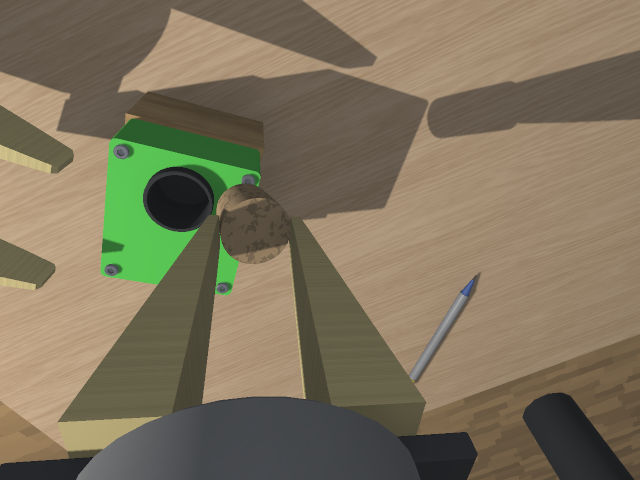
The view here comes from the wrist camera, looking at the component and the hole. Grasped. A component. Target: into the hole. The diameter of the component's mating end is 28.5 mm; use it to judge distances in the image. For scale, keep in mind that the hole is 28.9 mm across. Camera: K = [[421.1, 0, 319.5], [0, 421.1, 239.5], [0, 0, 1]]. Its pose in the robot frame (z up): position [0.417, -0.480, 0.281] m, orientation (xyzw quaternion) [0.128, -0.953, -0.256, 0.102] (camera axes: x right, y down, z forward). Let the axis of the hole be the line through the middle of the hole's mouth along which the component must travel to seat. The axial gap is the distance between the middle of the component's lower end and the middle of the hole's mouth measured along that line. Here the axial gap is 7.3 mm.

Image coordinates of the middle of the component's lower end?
[244, 209]
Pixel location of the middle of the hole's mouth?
[178, 203]
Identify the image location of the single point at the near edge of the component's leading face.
[249, 183]
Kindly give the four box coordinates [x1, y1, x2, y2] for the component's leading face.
[216, 183, 270, 235]
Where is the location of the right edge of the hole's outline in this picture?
[208, 209]
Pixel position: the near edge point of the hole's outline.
[182, 176]
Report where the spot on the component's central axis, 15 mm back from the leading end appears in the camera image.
[250, 221]
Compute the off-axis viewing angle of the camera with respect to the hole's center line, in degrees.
28
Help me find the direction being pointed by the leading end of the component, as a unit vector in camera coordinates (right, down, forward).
[-0.34, -0.40, 0.85]
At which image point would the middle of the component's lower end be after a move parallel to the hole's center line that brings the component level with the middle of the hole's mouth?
[244, 203]
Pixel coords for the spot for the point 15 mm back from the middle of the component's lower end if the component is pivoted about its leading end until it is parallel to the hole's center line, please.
[243, 225]
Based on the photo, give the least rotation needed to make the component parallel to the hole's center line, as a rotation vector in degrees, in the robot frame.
[-9, 10, 0]
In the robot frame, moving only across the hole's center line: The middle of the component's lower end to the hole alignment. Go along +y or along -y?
+y
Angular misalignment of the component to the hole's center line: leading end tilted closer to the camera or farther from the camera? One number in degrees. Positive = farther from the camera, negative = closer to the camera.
+9
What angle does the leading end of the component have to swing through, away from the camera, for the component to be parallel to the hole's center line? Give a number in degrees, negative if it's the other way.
-9
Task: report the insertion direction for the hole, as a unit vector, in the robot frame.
[0.00, 0.00, -1.00]
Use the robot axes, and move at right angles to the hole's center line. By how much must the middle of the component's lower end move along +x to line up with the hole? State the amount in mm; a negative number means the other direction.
+31
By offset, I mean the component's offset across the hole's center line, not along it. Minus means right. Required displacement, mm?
31 mm
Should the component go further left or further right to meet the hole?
left
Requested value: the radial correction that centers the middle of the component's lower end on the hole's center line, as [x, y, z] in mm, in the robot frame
[30.5, 7.5, 0.0]
